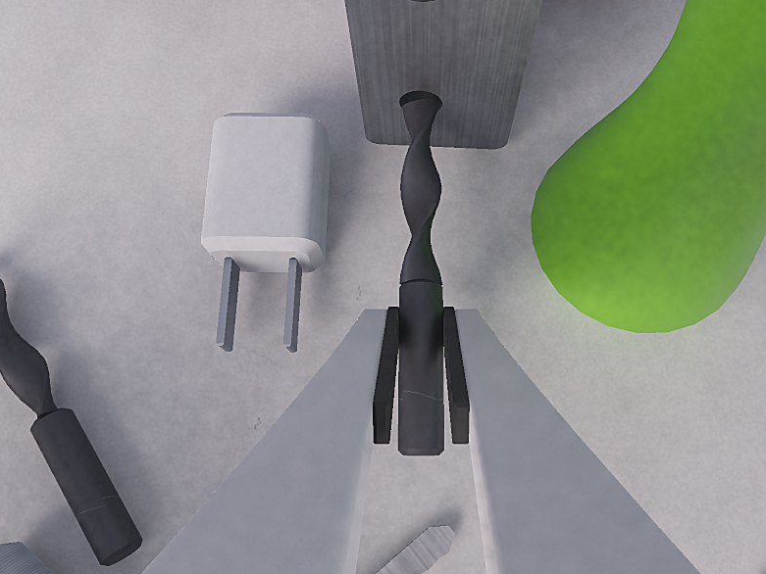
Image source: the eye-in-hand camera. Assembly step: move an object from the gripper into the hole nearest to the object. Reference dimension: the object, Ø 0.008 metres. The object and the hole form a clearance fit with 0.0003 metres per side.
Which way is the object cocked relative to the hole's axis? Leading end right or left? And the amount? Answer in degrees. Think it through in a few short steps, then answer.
Leading end at (421, 104)
50 mm back along its center line: (421, 351)
If it were straight, that would be at (407, 351)
The difference has a component of 13.7 px right
At about 5.61 px/mm, that's 13.7 / 5.61 = 2.4 mm
Its rear end leans asin(2.4 / 50) = 3° that way, so its leading end points left
Answer: left, 3 degrees
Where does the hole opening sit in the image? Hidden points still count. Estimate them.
(420, 103)
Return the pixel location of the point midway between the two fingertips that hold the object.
(421, 321)
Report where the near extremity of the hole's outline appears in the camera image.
(421, 90)
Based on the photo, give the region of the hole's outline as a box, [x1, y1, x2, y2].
[399, 90, 442, 114]
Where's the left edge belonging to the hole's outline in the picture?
(399, 101)
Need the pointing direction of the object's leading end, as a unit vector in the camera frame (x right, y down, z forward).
[0.00, -0.96, 0.28]
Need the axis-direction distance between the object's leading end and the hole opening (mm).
0.3 mm
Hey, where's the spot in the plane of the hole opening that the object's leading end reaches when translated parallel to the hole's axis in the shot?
(421, 103)
